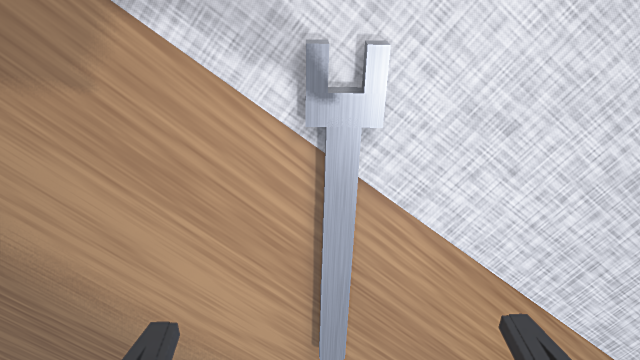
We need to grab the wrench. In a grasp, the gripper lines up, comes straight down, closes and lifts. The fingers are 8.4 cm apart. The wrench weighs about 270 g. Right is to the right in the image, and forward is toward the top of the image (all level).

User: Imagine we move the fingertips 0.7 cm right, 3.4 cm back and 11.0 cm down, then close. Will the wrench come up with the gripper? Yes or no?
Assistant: Yes

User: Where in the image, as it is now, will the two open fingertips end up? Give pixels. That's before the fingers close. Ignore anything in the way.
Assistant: (256, 212) and (417, 209)

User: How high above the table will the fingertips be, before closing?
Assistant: 0.5 cm

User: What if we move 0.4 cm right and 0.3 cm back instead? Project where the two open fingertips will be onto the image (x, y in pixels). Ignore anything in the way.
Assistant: (194, 335) and (510, 328)

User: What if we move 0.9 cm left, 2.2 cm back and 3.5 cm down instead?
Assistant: (187, 297) and (423, 292)

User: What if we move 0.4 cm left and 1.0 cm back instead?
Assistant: (171, 354) and (479, 347)

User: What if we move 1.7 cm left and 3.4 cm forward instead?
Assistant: (78, 218) and (453, 212)

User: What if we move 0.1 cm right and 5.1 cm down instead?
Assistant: (216, 219) and (446, 215)

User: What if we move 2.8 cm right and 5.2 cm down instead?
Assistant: (293, 218) and (520, 214)
